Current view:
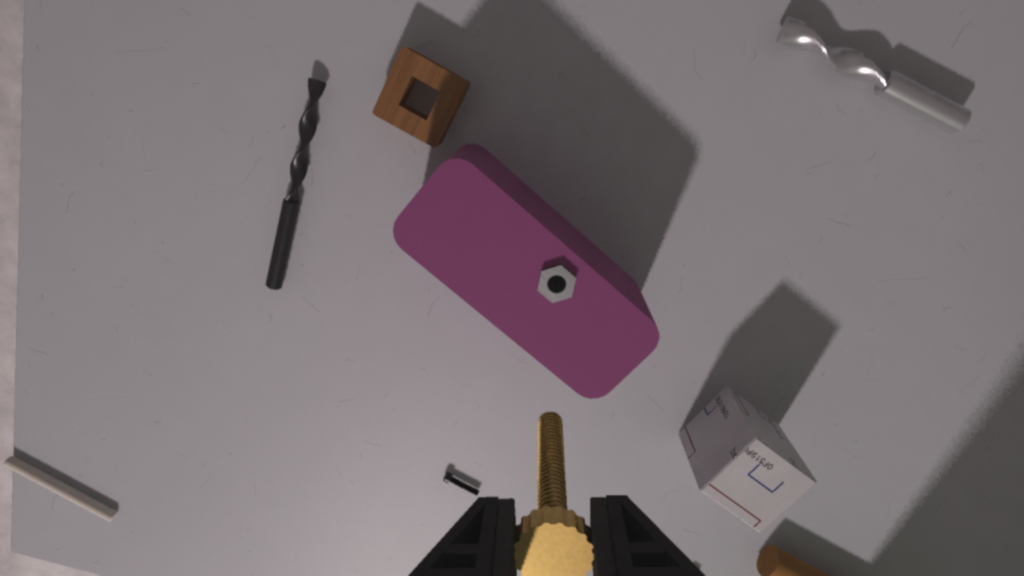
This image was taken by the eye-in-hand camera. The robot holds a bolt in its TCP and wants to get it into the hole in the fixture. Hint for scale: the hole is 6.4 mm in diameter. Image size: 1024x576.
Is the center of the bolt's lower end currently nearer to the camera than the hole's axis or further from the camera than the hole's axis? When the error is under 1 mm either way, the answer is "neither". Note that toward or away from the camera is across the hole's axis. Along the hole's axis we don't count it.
neither
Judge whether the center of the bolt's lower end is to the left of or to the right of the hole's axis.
left
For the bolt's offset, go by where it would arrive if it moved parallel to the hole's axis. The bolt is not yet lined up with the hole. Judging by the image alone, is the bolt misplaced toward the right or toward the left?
Toward the left
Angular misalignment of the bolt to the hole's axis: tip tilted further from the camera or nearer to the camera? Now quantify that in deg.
0°
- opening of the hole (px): (556, 284)
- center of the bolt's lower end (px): (550, 421)
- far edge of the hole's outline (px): (557, 293)
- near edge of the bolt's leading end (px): (549, 410)
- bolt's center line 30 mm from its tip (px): (552, 519)
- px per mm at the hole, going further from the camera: 2.8
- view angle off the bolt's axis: 30°
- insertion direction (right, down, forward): [0.05, -0.33, 0.94]
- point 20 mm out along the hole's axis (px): (558, 304)
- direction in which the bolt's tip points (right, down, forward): [0.05, -0.33, 0.94]
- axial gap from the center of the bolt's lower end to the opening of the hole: 88 mm
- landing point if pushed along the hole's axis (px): (547, 284)
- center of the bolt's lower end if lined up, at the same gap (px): (565, 420)
